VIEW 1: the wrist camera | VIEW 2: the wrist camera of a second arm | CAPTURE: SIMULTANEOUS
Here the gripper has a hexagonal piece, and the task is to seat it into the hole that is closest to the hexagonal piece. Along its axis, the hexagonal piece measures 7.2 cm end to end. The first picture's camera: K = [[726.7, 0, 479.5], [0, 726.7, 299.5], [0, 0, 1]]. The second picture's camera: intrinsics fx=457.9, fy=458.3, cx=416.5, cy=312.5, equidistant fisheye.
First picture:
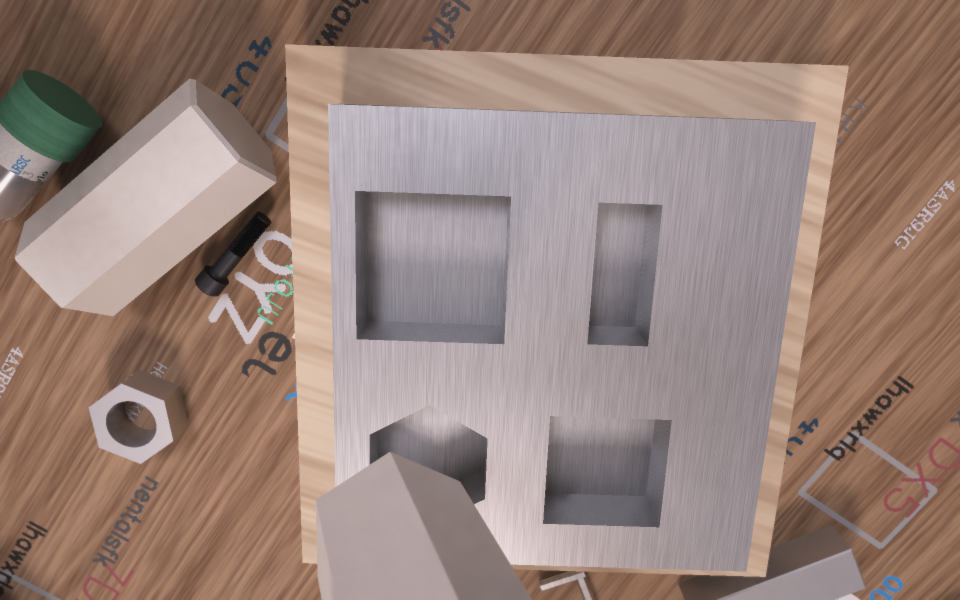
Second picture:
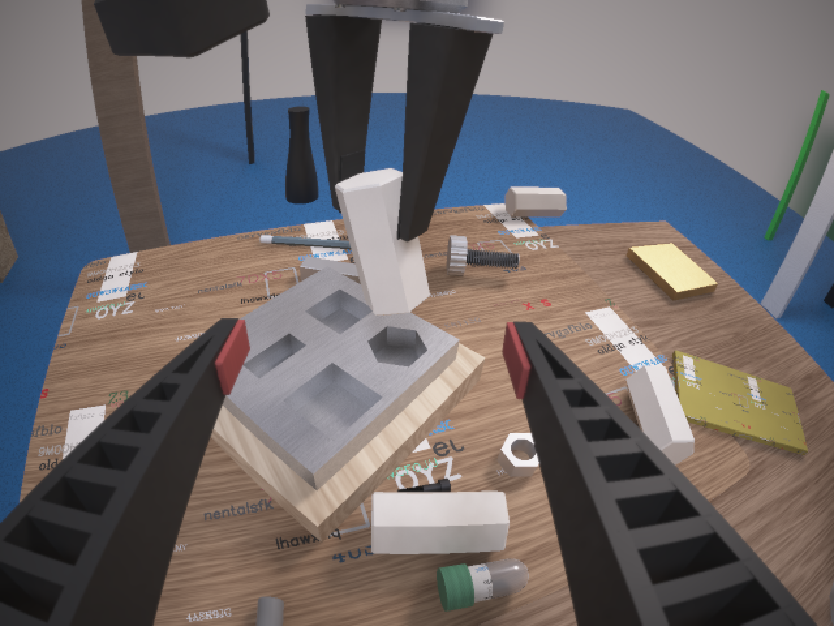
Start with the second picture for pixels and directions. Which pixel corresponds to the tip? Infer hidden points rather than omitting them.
x=397, y=300
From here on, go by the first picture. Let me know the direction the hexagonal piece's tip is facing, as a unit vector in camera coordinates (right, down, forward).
[-0.31, -0.24, 0.92]
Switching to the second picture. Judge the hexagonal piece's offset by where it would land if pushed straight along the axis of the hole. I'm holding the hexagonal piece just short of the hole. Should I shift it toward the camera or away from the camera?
I should shift it away from the camera.
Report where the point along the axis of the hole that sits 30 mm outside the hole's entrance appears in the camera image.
x=400, y=310
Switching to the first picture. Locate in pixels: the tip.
x=388, y=525
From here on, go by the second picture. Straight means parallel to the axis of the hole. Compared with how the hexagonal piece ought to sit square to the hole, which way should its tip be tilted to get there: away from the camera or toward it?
Away from the camera
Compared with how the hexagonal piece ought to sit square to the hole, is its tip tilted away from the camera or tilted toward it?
Toward it
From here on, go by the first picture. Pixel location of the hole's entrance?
x=428, y=467
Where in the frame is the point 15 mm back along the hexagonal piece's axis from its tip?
x=402, y=562
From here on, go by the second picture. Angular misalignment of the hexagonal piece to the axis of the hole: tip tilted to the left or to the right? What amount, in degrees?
15 deg right
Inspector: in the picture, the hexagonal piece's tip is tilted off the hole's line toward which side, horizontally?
Right
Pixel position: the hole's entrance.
x=397, y=345
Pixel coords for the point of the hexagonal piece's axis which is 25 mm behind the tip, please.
x=388, y=260
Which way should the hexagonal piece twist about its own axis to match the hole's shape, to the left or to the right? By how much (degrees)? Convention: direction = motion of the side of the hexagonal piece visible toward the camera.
0 deg
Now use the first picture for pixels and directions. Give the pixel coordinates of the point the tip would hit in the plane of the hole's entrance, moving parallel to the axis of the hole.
x=408, y=433
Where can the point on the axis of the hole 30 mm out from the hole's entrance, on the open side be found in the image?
x=420, y=524
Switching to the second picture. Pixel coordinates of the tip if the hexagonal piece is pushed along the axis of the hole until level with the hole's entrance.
x=394, y=359
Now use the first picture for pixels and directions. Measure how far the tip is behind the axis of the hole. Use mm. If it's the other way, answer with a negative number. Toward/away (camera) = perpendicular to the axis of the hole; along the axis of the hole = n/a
-10
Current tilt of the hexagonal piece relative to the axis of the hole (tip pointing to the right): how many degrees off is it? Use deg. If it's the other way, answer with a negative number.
-18
